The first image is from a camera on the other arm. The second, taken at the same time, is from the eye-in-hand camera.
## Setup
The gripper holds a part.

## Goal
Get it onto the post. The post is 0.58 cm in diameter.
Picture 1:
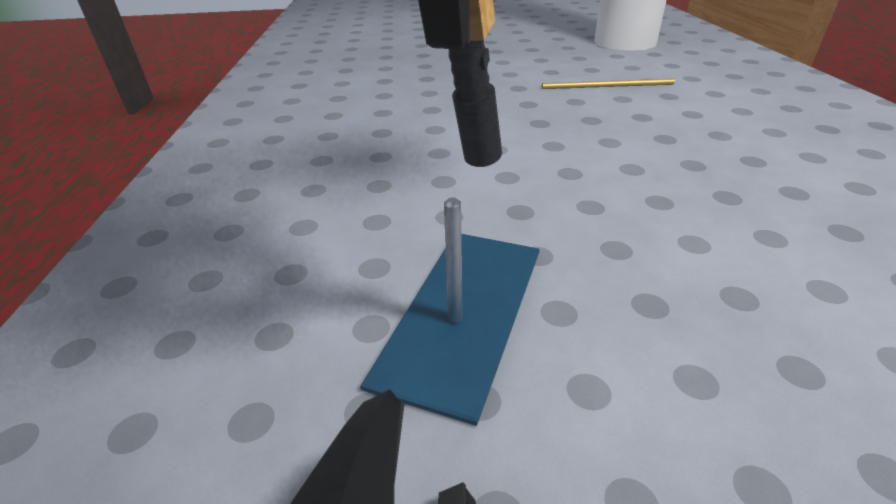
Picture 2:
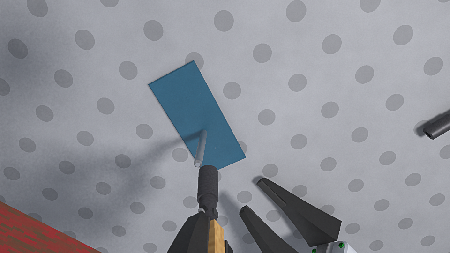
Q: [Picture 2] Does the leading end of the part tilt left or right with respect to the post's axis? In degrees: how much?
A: Left, 5 degrees
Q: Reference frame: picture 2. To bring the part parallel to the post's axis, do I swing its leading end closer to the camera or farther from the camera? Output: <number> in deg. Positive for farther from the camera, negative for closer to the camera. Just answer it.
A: 14
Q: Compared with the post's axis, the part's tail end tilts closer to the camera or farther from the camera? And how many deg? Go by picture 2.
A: Farther, 14 degrees
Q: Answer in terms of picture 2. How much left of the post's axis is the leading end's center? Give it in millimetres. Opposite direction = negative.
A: -7.4
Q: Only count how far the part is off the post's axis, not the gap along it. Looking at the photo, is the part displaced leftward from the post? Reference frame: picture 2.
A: No
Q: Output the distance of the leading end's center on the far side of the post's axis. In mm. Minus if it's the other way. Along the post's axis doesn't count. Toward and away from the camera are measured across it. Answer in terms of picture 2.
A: -6.8
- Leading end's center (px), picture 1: (483,155)
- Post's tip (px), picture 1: (452,199)
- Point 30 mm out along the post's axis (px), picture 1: (450,112)
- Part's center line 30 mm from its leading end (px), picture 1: (468,63)
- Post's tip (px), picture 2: (197,164)
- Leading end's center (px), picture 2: (208,171)
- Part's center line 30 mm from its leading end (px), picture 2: (207,213)
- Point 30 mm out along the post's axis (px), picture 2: (192,191)
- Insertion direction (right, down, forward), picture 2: [0.00, -0.38, 0.93]
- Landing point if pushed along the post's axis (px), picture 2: (209,157)
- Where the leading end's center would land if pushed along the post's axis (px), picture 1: (482,203)
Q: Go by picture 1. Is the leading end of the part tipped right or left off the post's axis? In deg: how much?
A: Right, 8 degrees
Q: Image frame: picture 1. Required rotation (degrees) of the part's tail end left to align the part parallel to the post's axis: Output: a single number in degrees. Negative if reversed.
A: -8
